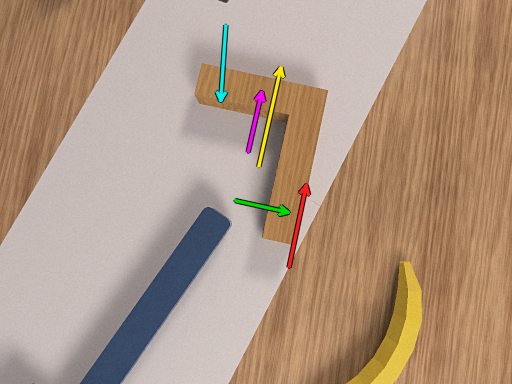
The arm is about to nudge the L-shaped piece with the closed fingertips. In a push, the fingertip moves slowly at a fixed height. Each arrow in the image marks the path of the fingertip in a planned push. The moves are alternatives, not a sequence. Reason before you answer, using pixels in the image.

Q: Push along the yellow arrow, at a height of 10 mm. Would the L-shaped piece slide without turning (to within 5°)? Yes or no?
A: Center of mass: (275, 137)
Path: (258, 166) to (280, 68)
Looking along the push, its line passes 9 mm left of the center of mass.
Pushing on the left turns it clockwise.
Answer: No

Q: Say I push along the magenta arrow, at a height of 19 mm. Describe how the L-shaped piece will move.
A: Center of mass: (275, 137)
Path: (248, 151) to (261, 92)
Looking along the push, its line passes 21 mm left of the center of mass.
Pushing on the left turns it clockwise.
Answer: It slides, and turns clockwise by about 15° (seen from above).
